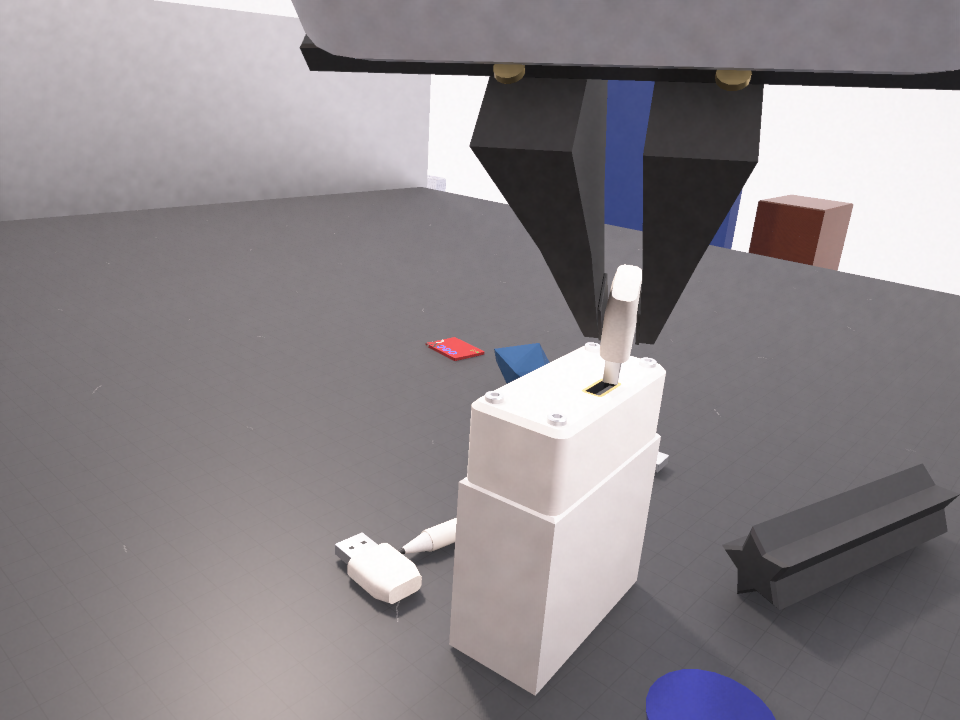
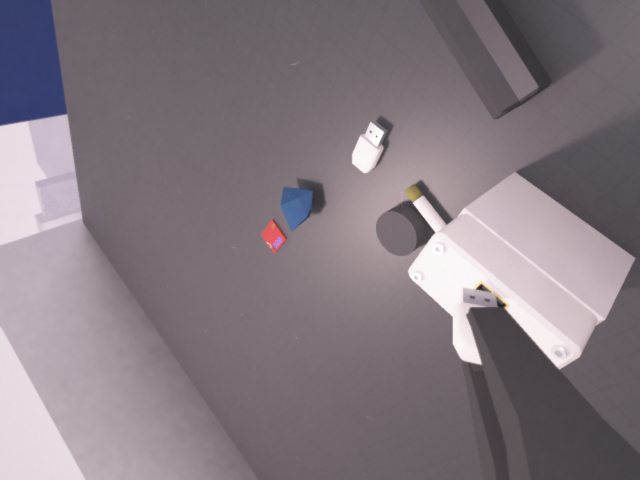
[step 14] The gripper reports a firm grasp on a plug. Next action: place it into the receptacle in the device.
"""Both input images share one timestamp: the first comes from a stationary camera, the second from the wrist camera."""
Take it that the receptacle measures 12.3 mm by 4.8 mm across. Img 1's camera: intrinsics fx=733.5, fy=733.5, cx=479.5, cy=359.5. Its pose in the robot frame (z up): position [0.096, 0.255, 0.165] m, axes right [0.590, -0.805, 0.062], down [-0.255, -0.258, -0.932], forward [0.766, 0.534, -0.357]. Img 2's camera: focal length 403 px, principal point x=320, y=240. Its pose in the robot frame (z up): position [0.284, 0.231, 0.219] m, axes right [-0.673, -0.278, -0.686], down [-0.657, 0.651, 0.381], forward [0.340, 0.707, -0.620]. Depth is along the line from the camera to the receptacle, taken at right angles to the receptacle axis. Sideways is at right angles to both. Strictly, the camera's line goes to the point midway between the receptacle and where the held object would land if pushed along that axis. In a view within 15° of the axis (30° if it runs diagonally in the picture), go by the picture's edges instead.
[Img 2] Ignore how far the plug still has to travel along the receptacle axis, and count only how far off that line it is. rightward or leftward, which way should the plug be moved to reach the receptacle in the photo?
rightward

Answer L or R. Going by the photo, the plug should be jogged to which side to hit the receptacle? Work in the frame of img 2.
R

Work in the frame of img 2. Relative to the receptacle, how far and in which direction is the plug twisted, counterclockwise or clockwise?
It's twisted 21° counterclockwise.

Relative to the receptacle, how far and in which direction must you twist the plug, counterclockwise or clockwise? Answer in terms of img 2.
Twist it 21° clockwise.

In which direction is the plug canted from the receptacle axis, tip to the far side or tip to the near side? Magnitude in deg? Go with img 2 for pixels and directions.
12 deg to the far side

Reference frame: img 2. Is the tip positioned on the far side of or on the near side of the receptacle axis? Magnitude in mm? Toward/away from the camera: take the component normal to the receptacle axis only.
0.9 mm to the near side

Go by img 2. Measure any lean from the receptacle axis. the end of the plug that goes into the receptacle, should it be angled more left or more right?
right
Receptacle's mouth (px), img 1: x=601, y=387
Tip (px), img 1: x=613, y=368
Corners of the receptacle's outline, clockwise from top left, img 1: x=584, y=391, x=604, y=379, x=618, y=383, x=599, y=395
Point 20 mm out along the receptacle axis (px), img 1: x=610, y=321
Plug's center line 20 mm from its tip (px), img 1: x=621, y=320
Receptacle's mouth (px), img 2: x=490, y=297
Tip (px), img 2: x=477, y=294
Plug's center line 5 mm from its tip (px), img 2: x=478, y=302
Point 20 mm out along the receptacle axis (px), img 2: x=467, y=323
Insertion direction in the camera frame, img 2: [0.69, -0.38, 0.62]
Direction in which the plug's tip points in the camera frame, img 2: [0.27, -0.48, 0.83]
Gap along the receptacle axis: 4.9 mm
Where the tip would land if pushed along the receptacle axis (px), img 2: x=483, y=288
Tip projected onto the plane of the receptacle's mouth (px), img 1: x=610, y=384

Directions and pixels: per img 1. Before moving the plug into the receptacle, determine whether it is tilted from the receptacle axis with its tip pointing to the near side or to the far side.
Far side

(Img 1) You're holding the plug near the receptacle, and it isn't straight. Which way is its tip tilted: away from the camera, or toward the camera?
away
